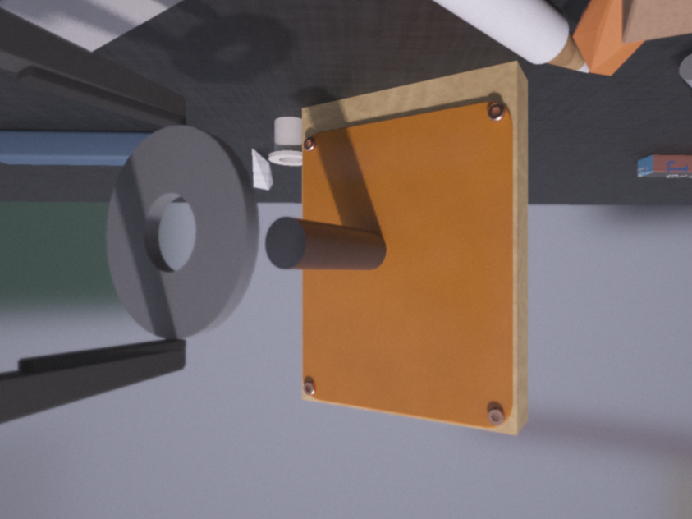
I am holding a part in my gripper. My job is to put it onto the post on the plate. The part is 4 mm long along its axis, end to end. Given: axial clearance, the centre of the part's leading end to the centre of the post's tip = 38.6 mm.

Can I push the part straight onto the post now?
Yes. It's lined up and straight, so slide it straight on.

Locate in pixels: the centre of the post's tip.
x=284, y=242

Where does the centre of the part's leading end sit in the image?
x=183, y=234

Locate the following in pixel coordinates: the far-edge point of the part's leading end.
x=121, y=228

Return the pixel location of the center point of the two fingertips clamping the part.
x=180, y=233

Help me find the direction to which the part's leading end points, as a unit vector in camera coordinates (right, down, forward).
[0.49, 0.00, 0.87]

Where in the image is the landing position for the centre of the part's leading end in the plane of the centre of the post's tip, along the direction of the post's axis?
x=284, y=243

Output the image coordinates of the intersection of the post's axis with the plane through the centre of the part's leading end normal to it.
x=183, y=234
